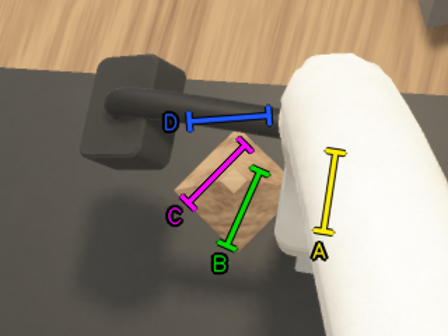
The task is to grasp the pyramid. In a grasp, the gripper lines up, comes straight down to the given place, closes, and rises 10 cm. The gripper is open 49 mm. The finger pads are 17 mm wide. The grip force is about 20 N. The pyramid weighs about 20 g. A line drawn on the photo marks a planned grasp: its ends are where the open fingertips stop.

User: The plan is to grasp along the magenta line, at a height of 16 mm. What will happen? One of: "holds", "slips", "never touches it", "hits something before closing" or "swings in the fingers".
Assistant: slips
